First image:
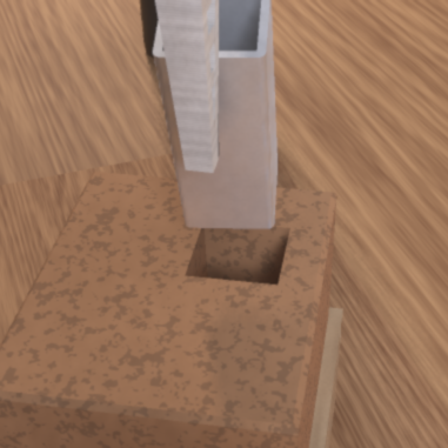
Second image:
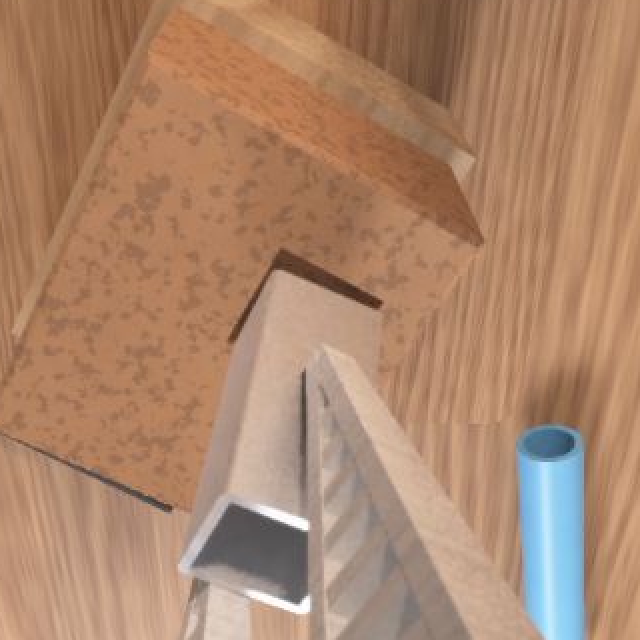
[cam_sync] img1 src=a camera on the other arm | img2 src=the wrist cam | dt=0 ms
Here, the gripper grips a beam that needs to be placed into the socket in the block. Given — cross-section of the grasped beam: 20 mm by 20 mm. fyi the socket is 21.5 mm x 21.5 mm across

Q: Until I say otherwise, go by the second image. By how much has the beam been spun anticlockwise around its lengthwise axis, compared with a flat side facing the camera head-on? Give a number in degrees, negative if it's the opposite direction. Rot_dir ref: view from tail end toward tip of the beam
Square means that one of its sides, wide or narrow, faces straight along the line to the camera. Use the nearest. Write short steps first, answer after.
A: Across its tip, its midline runs from (251, 310) to (359, 354)
Square to the camera, that would run from (248, 322) to (364, 343)
So it's rolled about 16° clockwise
So: -16

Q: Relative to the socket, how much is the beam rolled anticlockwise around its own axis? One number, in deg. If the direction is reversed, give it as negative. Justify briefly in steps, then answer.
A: Across its tip, its midline runs from (251, 310) to (359, 354)
Matched to the socket, that would run from (254, 306) to (356, 358)
So it's rolled about 5° anticlockwise
So: 5

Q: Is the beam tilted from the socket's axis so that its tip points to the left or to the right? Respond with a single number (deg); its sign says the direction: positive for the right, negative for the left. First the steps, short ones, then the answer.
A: Tip at (306, 333)
30 mm back along its center line: (283, 463)
If it were straight, that would be at (308, 429)
The difference has a component of 26.7 px to the left
At about 6.9 px/mm, that's 26.7 / 6.9 = 3.9 mm
Its tail end leans asin(3.9 / 30) = 7° that way, so its tip points to the right
So: 7

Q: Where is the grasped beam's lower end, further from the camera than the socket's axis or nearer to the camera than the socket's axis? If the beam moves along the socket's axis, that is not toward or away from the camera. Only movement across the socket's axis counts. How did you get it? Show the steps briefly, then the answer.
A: The second image: tip at (306, 333), socket at (303, 322)
The first image: tip at (232, 193), socket at (239, 251)
Let g be the gap along the axis, d the offset away from the second image's camera, and s the offset to the right in the second image
s ≈ 0.3 mm
In the second image it looks 1.8 mm out along the axis: 0.45 g + 0.89 d = 1.8
In the first image it looks 13.0 mm out along the axis: 0.78 g - 0.58 d + 0.21 s = 13.0
Solving: g = 13.1 mm, d = -4.6 mm
So: nearer

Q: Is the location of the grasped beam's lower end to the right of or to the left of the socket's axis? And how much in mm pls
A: 0.3 mm right

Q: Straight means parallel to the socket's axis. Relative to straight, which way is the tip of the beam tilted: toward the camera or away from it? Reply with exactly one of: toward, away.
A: toward

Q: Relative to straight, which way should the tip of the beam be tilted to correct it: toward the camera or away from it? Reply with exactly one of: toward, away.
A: away

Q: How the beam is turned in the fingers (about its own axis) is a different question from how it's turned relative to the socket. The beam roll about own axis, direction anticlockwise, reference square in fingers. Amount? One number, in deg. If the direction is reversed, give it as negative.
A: 5
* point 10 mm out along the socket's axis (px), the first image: (238, 216)
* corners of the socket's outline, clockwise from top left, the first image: (203, 219), (290, 227), (278, 285), (184, 275)
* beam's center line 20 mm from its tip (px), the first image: (225, 129)
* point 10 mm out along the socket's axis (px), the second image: (304, 347)
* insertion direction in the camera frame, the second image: [0.01, -0.56, 0.83]
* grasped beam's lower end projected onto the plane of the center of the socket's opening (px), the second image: (305, 299)
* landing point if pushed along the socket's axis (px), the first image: (233, 239)

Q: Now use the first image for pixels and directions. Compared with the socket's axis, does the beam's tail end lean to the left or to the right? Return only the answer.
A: left
